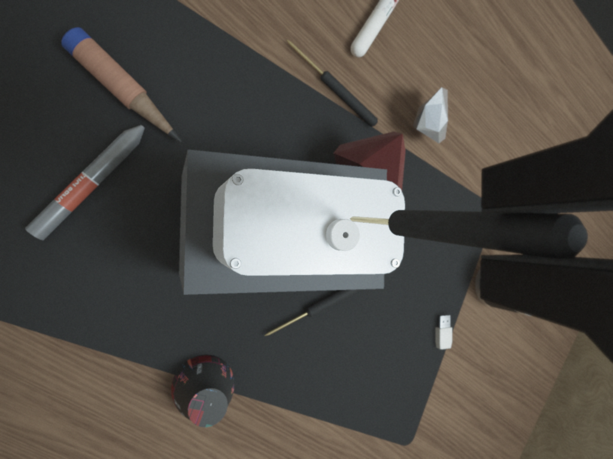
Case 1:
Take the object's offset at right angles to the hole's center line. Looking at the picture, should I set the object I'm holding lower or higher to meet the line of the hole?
lower

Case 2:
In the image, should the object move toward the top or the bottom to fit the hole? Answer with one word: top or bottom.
bottom

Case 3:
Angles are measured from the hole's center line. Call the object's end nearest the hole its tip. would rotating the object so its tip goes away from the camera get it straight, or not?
no

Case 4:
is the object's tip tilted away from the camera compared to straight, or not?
yes

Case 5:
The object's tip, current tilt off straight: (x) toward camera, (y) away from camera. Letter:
y

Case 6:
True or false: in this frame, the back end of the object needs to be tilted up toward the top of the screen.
True

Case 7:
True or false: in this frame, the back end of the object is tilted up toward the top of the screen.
False

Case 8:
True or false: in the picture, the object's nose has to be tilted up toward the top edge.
False

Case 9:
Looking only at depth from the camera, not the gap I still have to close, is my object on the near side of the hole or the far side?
It's on the far side.

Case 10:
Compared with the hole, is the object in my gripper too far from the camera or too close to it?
It's too far from the camera.

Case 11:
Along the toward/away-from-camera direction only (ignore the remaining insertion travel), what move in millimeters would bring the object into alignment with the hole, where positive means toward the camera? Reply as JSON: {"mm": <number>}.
{"mm": 1.7}
